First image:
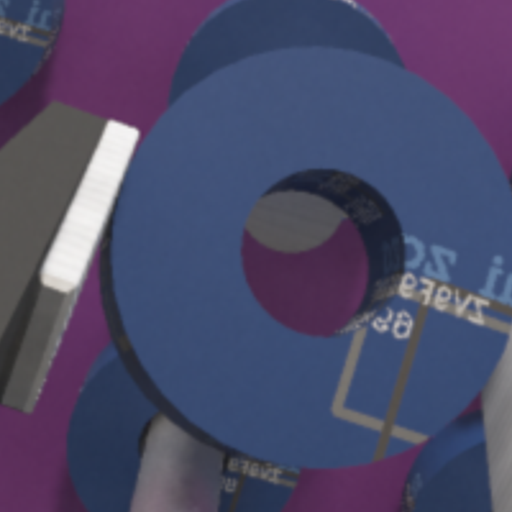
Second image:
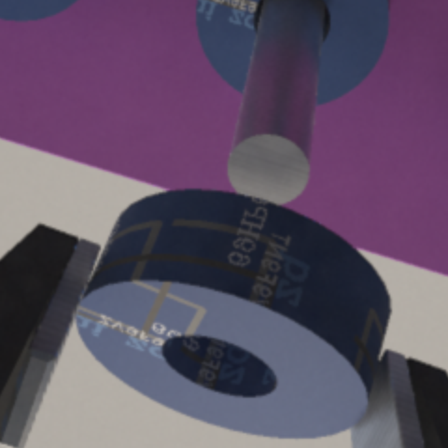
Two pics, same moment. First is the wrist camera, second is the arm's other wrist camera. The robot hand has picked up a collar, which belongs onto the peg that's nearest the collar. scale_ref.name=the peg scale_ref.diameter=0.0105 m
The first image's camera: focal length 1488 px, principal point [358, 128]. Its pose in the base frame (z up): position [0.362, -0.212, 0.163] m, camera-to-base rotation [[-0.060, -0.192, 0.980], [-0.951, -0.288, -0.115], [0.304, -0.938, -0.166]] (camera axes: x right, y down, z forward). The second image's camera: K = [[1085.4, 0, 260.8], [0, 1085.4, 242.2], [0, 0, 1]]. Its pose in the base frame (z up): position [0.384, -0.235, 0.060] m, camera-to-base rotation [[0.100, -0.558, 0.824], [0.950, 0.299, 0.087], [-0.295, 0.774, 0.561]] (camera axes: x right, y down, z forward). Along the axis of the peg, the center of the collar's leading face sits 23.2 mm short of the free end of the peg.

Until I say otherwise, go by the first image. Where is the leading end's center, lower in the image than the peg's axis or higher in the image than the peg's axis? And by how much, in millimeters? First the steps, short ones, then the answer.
Leading end at [293, 267], peg at [291, 200]
Gap along the axis ≈ 23.2 mm
Pushed straight on, it lands at [292, 201]
Its miss has a component of 0.7 px toward the bottom of the picture
Scale that way ≈ 9.96 px/mm
Offset = 0.7 / 9.96 = 0.1 mm
=> 0.1 mm lower
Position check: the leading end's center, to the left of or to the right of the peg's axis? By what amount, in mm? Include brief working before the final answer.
Leading end at [293, 267], peg at [291, 200]
Gap along the axis ≈ 23.2 mm
Pushed straight on, it lands at [292, 201]
Its miss has a component of 1.1 px to the right
Scale that way ≈ 10.25 px/mm
Offset = 1.1 / 10.25 = 0.1 mm
=> 0.1 mm right
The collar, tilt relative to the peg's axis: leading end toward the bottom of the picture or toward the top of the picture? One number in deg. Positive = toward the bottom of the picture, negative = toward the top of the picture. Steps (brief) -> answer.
Leading end at [293, 267]
10 mm back along its center line: [320, 253]
If it were straight, that would be at [293, 304]
The difference has a component of 46.7 px toward the top of the picture
At about 12.69 px/mm, that's 46.7 / 12.69 = 3.7 mm
Its back end leans asin(3.7 / 10) = 22° that way, so its leading end points toward the bottom of the picture
=> 22
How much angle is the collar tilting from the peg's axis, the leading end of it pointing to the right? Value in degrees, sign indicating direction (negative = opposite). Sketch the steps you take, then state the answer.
Leading end at [293, 267]
10 mm back along its center line: [320, 253]
If it were straight, that would be at [293, 304]
The difference has a component of 27.5 px to the right
At about 13.19 px/mm, that's 27.5 / 13.19 = 2.1 mm
Its back end leans asin(2.1 / 10) = 12° that way, so its leading end points to the left
=> -12
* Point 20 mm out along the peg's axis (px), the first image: [291, 256]
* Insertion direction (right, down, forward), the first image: [-0.05, -0.19, 0.98]
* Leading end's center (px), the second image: [250, 277]
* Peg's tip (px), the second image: [268, 170]
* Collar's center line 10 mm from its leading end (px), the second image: [222, 355]
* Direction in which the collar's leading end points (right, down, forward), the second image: [0.28, -0.81, 0.52]
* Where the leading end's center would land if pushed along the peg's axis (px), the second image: [267, 170]
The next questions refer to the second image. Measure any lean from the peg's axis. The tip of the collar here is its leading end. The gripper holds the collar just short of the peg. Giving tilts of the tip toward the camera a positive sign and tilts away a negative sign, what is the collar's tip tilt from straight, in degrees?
+23°
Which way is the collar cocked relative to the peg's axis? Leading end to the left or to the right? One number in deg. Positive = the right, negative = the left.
9
